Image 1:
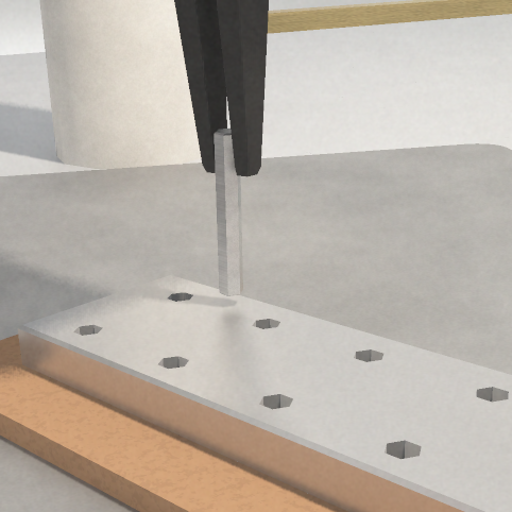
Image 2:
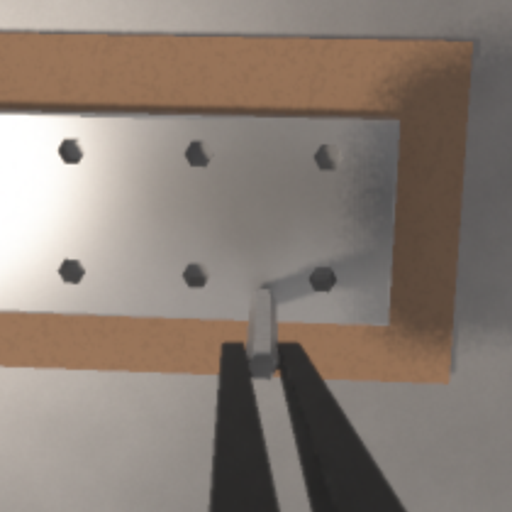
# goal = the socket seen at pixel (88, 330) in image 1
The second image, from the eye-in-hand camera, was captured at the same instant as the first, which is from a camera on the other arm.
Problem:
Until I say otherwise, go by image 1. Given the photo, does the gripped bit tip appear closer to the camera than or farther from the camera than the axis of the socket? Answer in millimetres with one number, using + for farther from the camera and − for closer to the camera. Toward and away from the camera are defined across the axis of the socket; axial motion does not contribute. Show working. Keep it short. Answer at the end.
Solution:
Tip at [231, 292], socket at [88, 330]
Gap along the axis ≈ 2.9 mm
Pushed straight in, it lands at [231, 304]
Its miss has a component of 15.3 px farther from the camera
Scale that way ≈ 1.58 px/mm
Offset = 15.3 / 1.58 = 9.7 mm
=> +9.7
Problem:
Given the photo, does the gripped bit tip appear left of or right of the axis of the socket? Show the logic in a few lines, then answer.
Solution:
Tip at [231, 292], socket at [88, 330]
Gap along the axis ≈ 2.9 mm
Pushed straight in, it lands at [231, 304]
Its miss has a component of 145.1 px right
Scale that way ≈ 4.52 px/mm
Offset = 145.1 / 4.52 = 32.1 mm
=> right
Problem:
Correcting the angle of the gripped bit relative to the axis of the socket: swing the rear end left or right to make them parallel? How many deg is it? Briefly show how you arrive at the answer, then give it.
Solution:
Tip at [231, 292]
30 mm back along its center line: [227, 163]
If it were straight, that would be at [225, 161]
The difference has a component of 1.8 px right
At about 4.63 px/mm, that's 1.8 / 4.63 = 0.4 mm
Its rear end leans asin(0.4 / 30) = 1° that way, so its tip points left
=> 1° left
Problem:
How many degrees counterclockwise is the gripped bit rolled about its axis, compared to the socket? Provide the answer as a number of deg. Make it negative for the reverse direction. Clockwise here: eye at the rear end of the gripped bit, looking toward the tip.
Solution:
+1
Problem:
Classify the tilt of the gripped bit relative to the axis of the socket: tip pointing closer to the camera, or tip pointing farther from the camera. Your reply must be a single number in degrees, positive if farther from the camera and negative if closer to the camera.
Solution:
+4
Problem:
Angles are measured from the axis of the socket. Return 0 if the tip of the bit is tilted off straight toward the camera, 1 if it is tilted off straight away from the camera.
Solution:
1
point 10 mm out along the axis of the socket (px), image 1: [83, 286]
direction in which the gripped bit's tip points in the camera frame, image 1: [0.02, 0.91, 0.41]
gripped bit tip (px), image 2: [263, 300]
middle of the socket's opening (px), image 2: [328, 157]
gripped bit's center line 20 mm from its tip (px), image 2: [262, 331]
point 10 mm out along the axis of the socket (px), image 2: [335, 164]
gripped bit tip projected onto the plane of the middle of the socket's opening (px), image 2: [262, 295]
